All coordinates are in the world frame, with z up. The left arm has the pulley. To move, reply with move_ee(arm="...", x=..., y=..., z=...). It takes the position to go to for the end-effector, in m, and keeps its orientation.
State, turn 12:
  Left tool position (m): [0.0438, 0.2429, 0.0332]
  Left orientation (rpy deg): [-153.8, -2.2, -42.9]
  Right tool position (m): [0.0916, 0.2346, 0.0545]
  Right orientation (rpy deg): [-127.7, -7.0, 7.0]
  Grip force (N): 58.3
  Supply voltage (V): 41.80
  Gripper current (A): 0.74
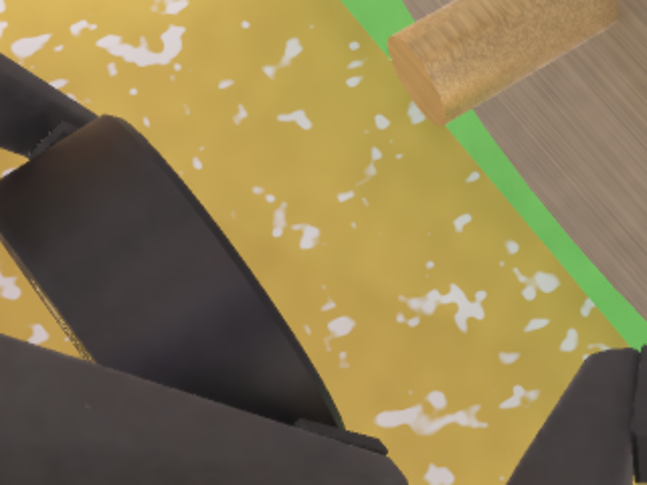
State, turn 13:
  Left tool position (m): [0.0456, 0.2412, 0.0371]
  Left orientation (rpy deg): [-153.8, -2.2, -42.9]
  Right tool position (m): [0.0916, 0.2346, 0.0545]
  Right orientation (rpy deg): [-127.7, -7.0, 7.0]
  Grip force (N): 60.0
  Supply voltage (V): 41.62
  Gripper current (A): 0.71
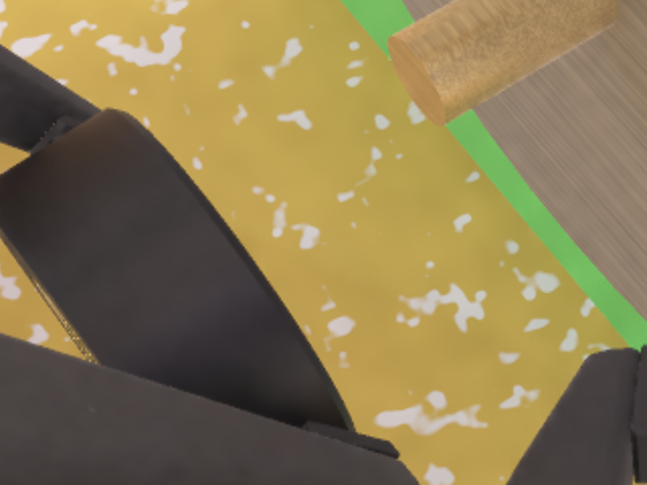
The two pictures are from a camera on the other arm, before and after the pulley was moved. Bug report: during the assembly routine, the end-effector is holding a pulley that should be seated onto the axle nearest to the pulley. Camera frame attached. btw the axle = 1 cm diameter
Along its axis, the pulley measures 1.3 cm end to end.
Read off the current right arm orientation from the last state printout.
[-127.7, -7.0, 7.0]
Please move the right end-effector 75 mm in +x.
move_ee(arm="right", x=0.1666, y=0.2346, z=0.0545)
